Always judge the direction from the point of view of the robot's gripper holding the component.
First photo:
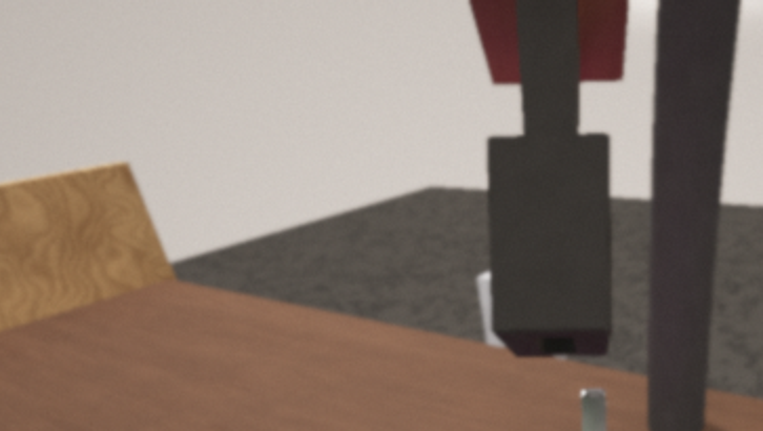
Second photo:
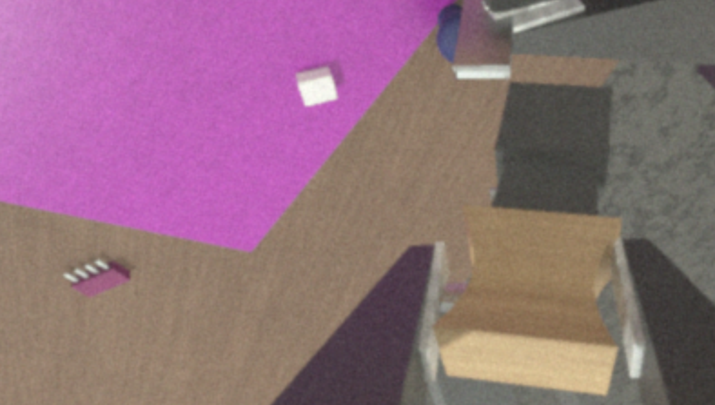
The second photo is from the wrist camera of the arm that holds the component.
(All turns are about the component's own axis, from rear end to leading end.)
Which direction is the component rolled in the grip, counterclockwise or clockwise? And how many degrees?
0°
